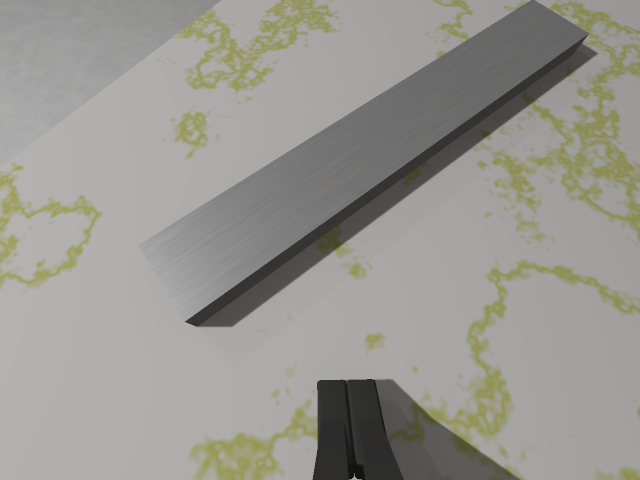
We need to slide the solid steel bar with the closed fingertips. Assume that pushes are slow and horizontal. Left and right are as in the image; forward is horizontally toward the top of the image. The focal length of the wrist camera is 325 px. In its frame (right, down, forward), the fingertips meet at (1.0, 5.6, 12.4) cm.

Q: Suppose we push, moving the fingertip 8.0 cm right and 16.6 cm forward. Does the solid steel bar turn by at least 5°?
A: Yes.

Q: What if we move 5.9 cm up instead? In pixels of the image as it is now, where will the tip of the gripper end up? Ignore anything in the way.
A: (366, 393)
